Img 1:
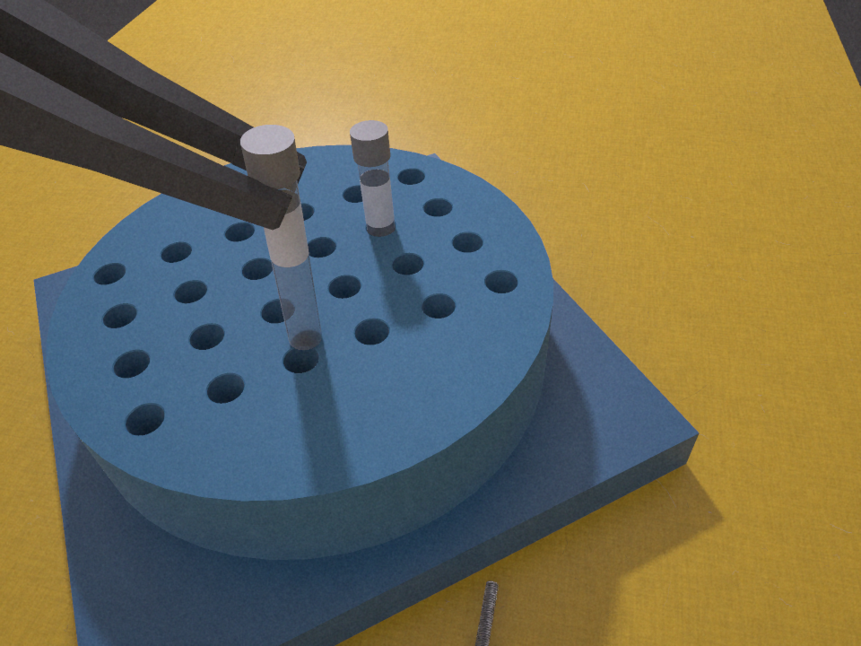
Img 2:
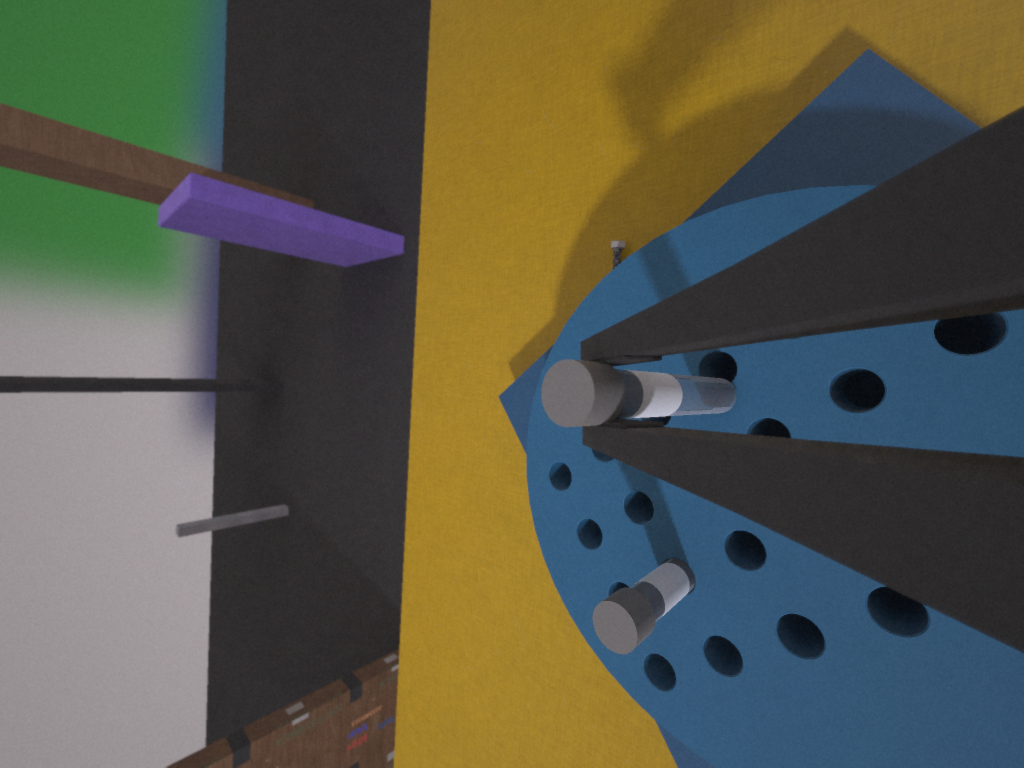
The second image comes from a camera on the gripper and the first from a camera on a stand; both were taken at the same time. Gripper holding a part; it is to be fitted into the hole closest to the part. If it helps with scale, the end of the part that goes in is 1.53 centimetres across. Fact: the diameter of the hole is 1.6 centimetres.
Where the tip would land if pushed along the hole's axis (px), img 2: [719, 395]
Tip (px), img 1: [305, 338]
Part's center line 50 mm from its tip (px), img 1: [290, 258]
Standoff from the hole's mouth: 1 mm
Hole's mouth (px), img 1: [301, 358]
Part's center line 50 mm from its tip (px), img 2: [664, 394]
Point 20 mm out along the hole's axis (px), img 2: [700, 367]
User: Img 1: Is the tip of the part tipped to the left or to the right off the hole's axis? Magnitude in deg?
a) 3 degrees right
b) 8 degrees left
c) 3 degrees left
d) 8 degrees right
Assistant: c
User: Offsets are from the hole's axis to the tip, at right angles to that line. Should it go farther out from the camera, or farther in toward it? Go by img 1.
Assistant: Farther in toward the camera, 11 mm.
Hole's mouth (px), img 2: [717, 369]
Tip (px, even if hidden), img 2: [718, 395]
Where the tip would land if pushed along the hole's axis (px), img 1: [305, 339]
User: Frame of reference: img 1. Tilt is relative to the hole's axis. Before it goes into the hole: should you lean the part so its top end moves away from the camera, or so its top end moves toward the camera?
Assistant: away
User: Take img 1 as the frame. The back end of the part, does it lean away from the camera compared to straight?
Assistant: No
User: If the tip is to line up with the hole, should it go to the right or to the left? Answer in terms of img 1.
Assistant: Left
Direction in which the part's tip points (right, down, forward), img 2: [0.72, 0.03, 0.69]
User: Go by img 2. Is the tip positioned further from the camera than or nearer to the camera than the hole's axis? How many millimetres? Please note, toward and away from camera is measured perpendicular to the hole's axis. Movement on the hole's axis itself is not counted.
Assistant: Nearer, 1 mm
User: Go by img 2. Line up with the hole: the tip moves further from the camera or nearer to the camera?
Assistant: Further
